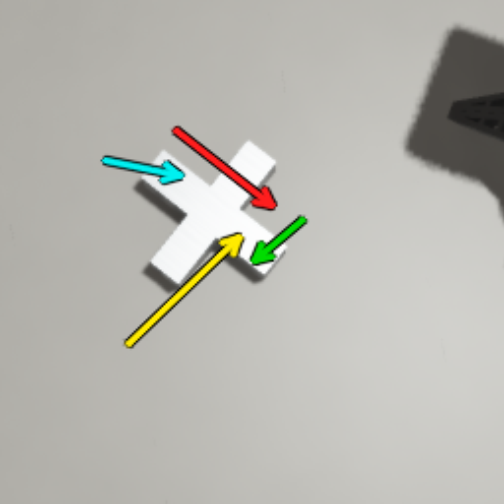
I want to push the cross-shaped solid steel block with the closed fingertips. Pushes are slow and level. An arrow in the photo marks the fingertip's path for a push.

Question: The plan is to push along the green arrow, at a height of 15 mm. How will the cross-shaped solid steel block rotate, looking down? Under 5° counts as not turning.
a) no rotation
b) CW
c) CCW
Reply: b
